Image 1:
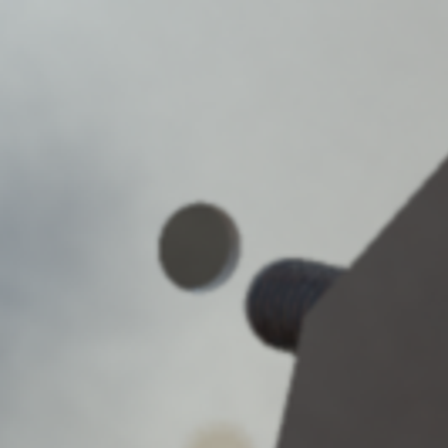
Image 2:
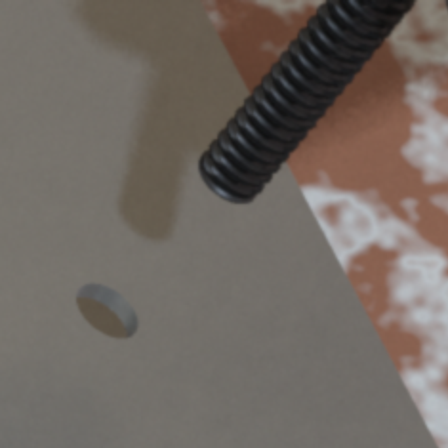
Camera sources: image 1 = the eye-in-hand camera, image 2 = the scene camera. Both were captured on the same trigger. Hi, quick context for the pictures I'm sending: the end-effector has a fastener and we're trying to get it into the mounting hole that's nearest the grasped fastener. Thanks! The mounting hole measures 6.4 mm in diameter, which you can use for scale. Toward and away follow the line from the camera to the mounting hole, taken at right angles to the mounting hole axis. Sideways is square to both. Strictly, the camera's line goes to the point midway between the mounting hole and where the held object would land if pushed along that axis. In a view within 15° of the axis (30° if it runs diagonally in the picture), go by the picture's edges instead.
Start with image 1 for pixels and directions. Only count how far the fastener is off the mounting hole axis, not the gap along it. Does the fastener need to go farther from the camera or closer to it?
Farther from the camera, by 1 mm.
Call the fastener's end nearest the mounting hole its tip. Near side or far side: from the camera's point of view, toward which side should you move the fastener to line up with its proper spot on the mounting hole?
Far side
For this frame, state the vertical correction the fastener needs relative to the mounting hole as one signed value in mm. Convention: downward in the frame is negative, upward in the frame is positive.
+2 mm
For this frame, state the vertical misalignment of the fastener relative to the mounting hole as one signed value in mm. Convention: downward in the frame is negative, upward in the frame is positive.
-2 mm
